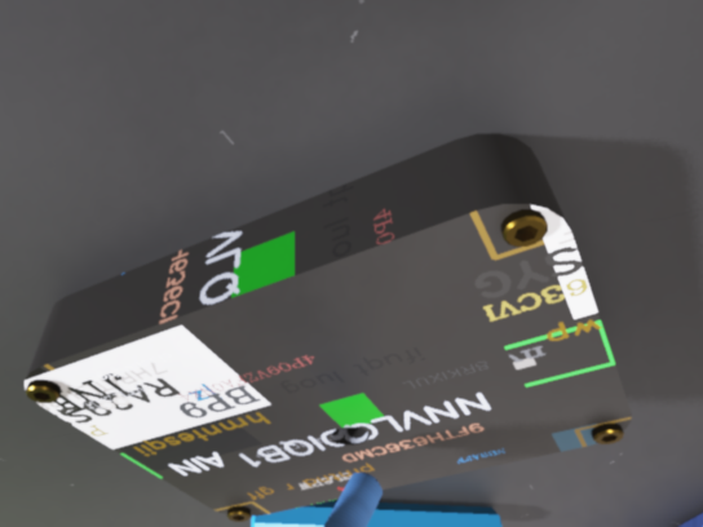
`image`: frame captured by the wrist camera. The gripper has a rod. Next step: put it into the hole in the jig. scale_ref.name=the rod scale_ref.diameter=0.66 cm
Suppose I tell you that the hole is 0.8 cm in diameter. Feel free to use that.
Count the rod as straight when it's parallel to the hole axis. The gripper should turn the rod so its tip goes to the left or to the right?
So the tip goes to the left.

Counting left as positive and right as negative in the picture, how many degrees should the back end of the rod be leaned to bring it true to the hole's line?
-28°

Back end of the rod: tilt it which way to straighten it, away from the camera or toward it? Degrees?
Away from the camera, 16°

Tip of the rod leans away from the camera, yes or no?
Yes

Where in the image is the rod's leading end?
[368, 481]

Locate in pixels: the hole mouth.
[350, 436]

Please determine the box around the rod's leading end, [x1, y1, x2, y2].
[357, 472, 379, 490]

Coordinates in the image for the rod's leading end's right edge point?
[379, 486]

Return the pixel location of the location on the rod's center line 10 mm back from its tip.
[346, 524]

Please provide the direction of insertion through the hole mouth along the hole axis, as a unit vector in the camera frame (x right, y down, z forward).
[0.00, -0.69, 0.72]

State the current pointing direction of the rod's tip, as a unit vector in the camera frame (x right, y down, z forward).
[0.49, -0.45, 0.75]

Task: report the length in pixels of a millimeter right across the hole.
4.9

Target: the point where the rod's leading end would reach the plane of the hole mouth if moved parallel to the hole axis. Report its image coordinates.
[364, 435]
